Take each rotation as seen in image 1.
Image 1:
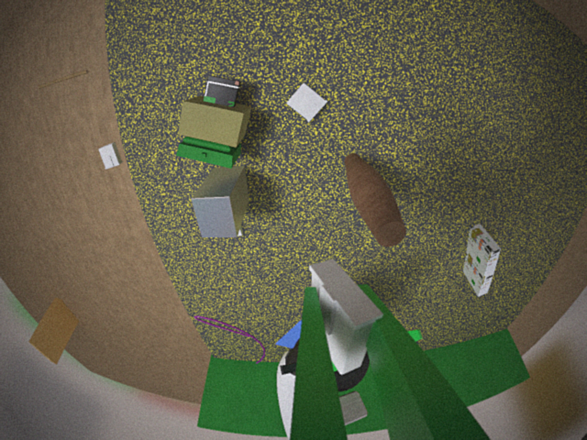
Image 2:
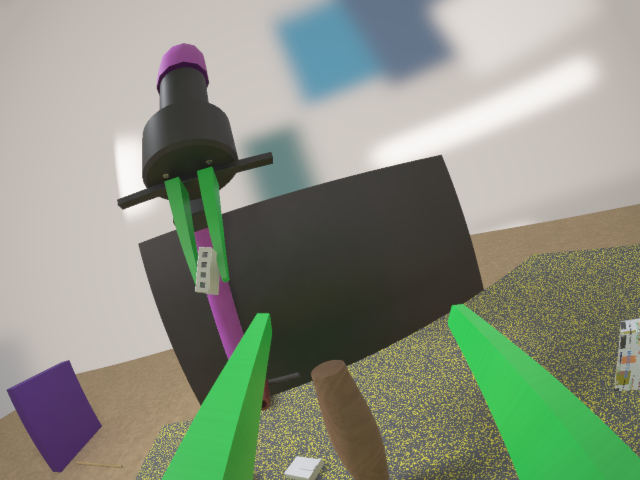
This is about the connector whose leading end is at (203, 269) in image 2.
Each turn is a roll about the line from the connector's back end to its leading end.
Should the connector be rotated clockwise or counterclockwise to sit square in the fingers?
clockwise
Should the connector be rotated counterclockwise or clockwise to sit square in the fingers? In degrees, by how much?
clockwise, 20°
